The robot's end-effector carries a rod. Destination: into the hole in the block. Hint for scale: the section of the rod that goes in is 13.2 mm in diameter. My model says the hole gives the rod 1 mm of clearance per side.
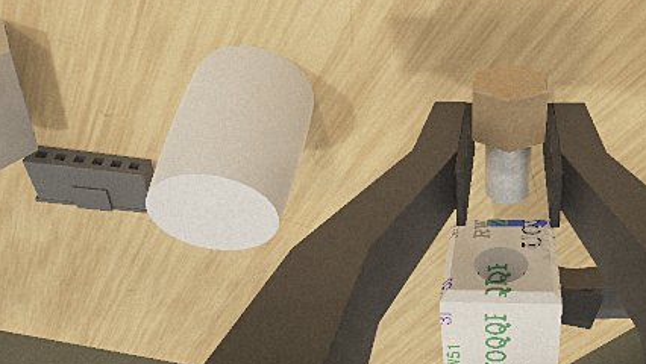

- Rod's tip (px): x=506, y=192
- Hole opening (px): x=501, y=264
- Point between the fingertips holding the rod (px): x=509, y=126
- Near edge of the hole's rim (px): x=500, y=282
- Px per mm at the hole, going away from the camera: 2.4
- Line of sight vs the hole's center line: 50°
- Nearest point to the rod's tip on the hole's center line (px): x=501, y=229
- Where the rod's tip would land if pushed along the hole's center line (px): x=506, y=225
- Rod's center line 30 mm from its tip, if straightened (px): x=507, y=99
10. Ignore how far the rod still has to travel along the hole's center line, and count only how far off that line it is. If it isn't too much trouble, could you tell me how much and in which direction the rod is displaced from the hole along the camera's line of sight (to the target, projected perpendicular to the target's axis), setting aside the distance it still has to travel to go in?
18.1 mm away from the camera
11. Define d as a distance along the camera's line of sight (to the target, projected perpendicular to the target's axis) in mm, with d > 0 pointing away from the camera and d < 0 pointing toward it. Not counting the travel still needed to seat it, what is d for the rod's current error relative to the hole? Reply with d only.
18.1
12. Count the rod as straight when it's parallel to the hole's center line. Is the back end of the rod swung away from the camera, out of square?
No
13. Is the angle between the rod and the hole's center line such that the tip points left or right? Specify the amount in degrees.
Left, 1°
